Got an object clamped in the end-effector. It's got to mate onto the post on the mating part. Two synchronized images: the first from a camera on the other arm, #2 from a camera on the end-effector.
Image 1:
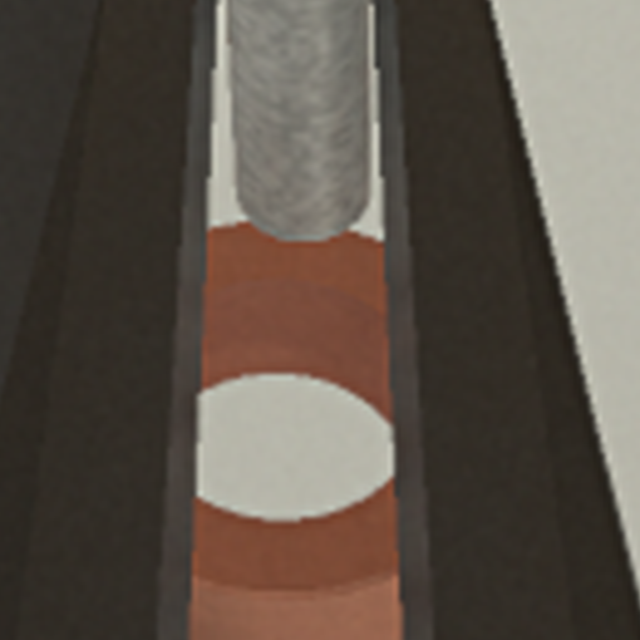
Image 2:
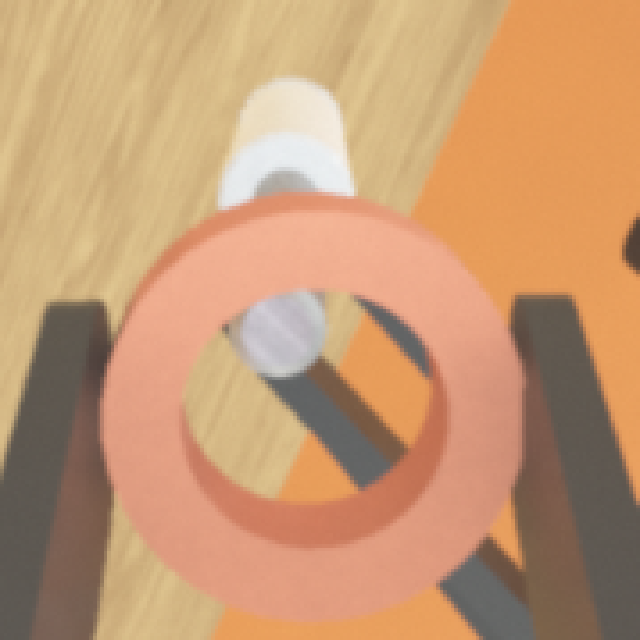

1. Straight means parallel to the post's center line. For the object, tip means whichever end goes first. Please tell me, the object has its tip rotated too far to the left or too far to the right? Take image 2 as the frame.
Too far to the left.
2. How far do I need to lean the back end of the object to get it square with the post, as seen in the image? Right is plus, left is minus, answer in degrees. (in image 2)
-3°
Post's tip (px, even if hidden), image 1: (304, 198)
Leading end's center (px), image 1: (280, 393)
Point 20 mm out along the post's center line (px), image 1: (310, 442)
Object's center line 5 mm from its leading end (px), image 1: (278, 452)
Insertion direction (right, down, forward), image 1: [-0.02, -0.77, -0.64]
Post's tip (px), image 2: (277, 332)
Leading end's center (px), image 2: (306, 384)
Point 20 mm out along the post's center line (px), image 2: (272, 410)
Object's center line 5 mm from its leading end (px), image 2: (311, 405)
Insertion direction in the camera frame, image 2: [0.02, -0.17, 0.98]
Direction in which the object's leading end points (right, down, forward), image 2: [-0.03, -0.17, 0.99]
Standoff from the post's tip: 13.7 mm
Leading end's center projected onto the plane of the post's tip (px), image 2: (306, 333)
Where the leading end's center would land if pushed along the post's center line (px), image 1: (274, 220)
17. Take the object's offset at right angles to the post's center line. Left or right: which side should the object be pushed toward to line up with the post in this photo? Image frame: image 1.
right
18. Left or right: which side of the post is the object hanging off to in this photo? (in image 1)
left
